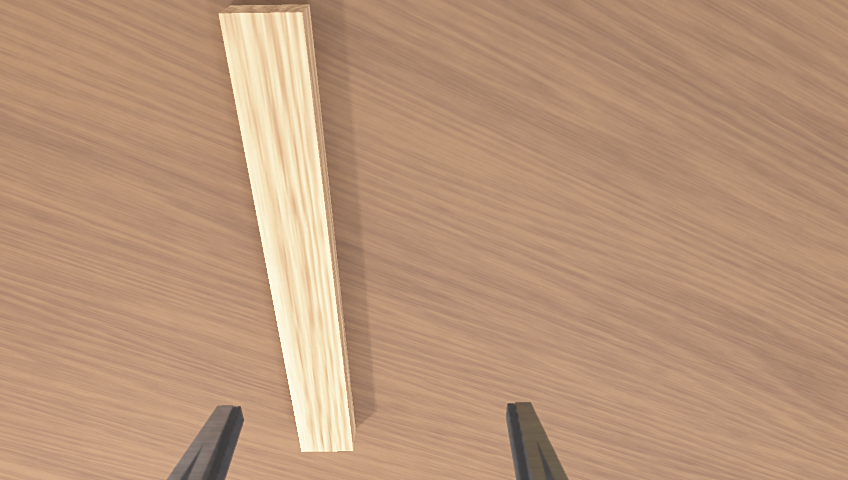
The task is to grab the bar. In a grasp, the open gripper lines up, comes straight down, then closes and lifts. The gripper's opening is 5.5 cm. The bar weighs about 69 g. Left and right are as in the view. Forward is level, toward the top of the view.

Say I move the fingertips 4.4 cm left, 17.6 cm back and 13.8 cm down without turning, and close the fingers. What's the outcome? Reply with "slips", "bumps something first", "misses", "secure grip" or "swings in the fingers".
secure grip

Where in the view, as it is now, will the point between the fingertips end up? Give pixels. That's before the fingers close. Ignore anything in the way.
(327, 435)

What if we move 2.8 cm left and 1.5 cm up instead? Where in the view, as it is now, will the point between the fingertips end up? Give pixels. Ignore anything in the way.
(218, 475)

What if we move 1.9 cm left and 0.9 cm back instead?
(290, 440)
